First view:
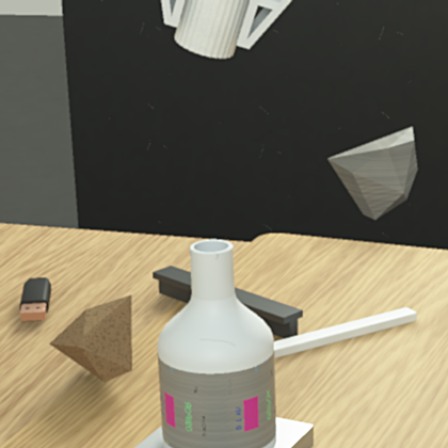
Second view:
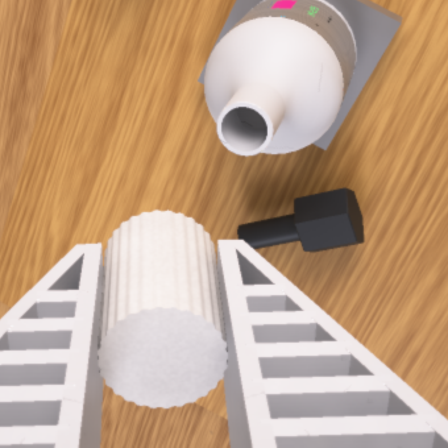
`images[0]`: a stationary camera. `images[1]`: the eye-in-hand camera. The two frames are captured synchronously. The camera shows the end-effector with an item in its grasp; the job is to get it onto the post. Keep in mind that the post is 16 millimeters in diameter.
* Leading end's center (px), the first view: (203, 45)
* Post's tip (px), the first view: (211, 246)
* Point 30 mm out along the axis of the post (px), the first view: (207, 168)
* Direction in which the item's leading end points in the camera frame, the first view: [-0.26, 0.86, 0.44]
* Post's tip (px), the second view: (244, 129)
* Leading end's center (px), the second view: (160, 257)
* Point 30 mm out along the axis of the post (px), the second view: (216, 171)
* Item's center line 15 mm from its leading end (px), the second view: (161, 306)
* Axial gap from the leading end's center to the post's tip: 75 mm
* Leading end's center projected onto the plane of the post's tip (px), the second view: (245, 126)
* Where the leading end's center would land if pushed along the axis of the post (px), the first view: (212, 245)
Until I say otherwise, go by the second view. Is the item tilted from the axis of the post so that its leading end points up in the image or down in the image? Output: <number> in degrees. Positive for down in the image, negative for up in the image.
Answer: -5
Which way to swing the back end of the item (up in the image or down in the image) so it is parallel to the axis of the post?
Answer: Up
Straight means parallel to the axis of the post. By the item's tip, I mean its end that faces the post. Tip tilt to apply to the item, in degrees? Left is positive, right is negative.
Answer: -19°
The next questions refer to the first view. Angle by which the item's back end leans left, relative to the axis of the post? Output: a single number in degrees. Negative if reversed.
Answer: -18
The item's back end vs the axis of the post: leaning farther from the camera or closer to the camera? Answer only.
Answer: Closer
